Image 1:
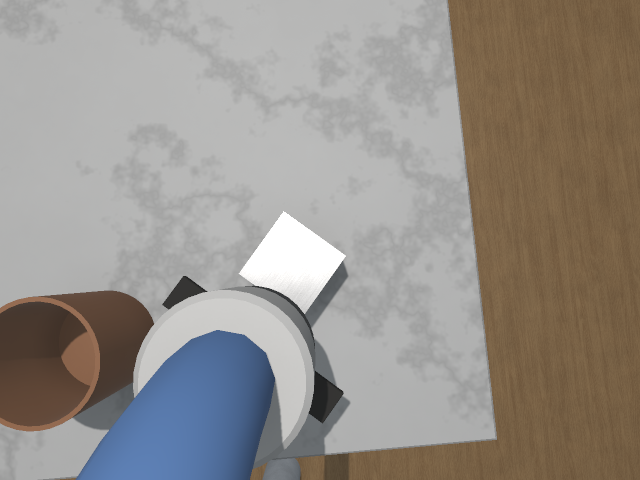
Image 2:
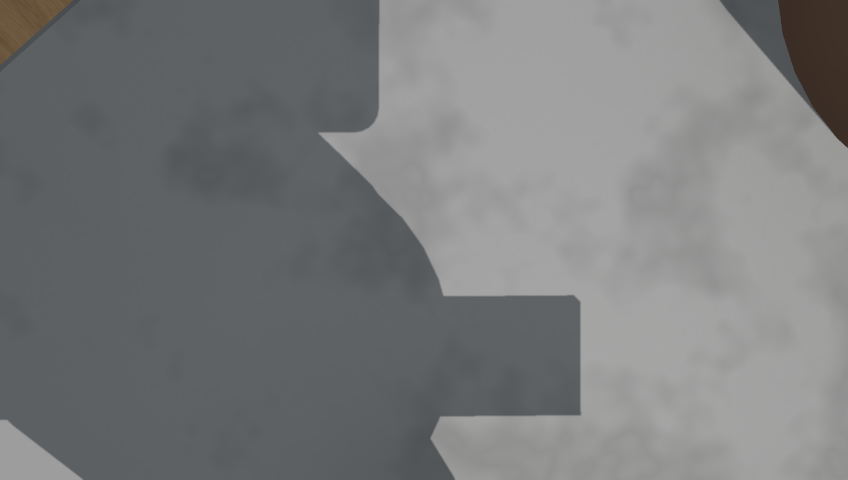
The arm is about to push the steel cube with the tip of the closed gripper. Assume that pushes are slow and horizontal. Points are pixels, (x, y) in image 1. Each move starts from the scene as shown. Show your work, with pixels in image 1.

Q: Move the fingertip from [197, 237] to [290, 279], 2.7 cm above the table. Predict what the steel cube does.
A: Center of mass: [294, 265]
Looking along the push, its line passes 1.1 cm right of the center of mass.
Pushing on the right turns it counterclockwise.
Answer: It slides, and turns counterclockwise by about 30° (seen from above).

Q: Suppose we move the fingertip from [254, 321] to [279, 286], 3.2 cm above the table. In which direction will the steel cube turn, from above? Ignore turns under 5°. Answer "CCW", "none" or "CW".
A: Center of mass: [294, 265]
The line of the push goes through the center of mass.
That leaves almost no lever to turn it.
Answer: none

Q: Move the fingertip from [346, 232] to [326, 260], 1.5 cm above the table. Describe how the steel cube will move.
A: Center of mass: [294, 265]
Looking along the push, its line passes 1.8 cm left of the center of mass.
Pushing on the left turns it clockwise.
Answer: It slides, and turns clockwise by about 5° (seen from above).
